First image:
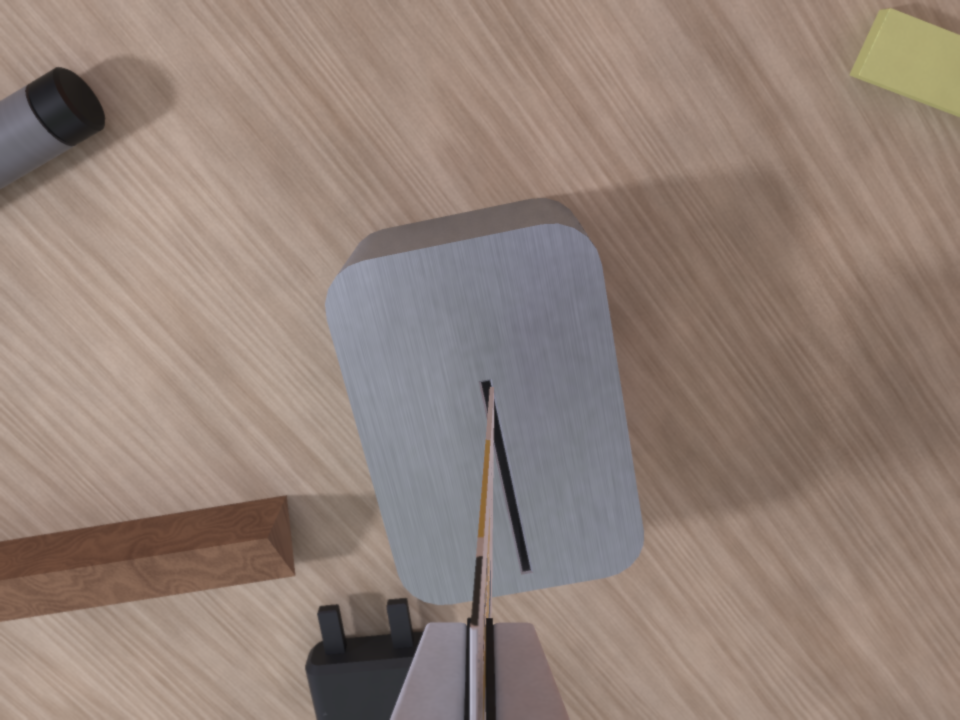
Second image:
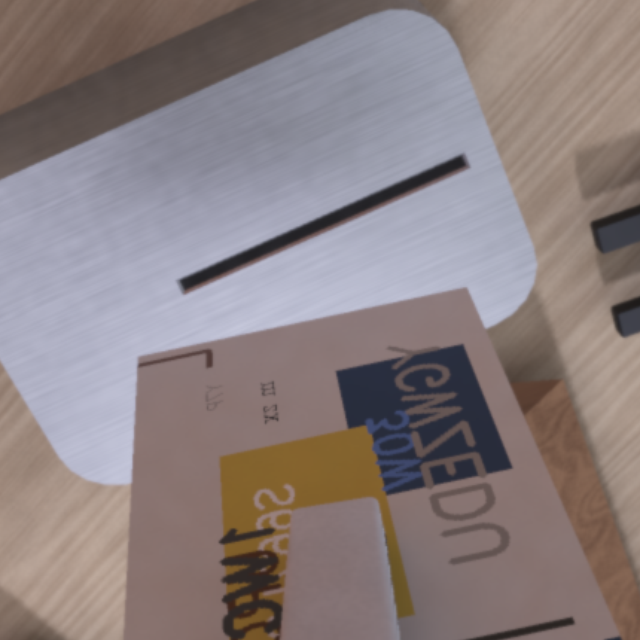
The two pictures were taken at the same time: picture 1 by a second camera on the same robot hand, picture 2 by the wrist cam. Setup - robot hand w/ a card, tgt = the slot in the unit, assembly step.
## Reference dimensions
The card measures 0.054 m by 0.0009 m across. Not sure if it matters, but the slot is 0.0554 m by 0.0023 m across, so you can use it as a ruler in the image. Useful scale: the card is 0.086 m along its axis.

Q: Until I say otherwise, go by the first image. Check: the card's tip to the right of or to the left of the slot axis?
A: left

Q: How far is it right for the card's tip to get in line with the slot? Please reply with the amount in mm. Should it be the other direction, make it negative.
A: 4.1

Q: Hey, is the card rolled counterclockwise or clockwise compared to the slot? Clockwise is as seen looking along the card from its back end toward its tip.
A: clockwise

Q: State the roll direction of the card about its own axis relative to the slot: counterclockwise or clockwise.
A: clockwise

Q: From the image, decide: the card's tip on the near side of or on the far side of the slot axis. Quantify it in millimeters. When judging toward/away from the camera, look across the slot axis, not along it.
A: near side, 8.4 mm

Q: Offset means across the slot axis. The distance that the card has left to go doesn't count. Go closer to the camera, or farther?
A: Farther.

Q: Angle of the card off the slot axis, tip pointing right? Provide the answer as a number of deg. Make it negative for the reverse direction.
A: 2

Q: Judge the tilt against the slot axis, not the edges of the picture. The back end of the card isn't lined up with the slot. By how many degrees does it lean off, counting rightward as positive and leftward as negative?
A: -2°

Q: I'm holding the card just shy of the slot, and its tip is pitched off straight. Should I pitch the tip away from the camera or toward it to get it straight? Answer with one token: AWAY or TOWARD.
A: TOWARD

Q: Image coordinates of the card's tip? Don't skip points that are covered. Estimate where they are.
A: (491, 501)

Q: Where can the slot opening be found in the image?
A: (507, 481)

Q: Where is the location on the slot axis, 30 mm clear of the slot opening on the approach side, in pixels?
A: (511, 546)

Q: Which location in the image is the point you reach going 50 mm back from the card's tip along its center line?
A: (483, 638)

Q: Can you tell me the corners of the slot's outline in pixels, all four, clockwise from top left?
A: (481, 383), (490, 381), (531, 571), (522, 572)

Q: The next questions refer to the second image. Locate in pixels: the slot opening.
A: (323, 224)

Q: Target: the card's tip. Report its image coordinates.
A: (302, 323)

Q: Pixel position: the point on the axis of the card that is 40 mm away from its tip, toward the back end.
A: (332, 484)

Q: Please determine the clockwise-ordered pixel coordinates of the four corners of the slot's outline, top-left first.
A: (179, 281), (462, 156), (466, 166), (185, 291)

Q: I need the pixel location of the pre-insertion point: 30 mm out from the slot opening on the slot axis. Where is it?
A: (353, 302)

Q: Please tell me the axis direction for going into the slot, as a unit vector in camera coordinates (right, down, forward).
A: [-0.14, -0.35, 0.93]

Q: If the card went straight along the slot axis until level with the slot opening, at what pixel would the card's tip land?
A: (283, 256)

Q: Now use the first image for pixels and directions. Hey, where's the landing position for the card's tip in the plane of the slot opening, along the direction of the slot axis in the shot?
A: (489, 452)

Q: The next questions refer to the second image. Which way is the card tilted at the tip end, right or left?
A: Right

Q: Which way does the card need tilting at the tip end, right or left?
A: Left
